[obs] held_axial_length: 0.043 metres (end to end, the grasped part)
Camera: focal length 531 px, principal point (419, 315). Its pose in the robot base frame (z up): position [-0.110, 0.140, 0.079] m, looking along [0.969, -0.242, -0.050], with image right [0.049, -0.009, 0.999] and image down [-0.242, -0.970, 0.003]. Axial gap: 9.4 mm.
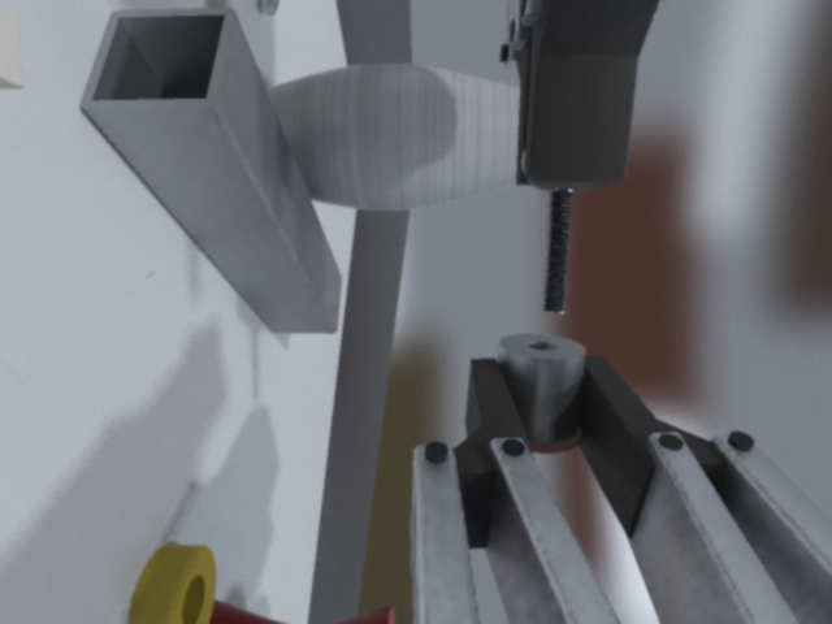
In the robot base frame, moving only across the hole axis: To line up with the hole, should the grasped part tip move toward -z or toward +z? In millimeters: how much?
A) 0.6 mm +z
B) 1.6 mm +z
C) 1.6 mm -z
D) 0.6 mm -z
C

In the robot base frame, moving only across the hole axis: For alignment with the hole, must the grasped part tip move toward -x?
No

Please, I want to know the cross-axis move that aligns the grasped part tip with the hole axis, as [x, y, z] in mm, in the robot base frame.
[2.5, 0.1, -1.6]

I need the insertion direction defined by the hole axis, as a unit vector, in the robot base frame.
[0.00, -1.00, -0.04]

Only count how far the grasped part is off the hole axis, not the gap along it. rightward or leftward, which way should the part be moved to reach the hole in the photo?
leftward

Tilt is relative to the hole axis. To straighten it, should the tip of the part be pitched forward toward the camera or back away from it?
The tip should be pitched back away from the camera.

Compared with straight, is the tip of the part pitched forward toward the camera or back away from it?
The tip is pitched forward toward the camera.

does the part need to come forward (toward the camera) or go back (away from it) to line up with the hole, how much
back, 2.1 mm

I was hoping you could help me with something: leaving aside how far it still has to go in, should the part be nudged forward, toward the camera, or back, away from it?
back

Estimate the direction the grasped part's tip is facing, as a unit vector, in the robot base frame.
[-0.12, -0.99, -0.04]
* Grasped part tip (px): (553, 312)
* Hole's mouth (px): (541, 345)
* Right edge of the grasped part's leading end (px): (566, 313)
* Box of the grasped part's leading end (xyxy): [541, 310, 565, 313]
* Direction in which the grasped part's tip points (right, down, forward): [-0.03, 0.99, 0.13]
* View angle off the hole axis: 73.6 deg
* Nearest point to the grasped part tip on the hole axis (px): (545, 309)
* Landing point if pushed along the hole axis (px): (550, 348)
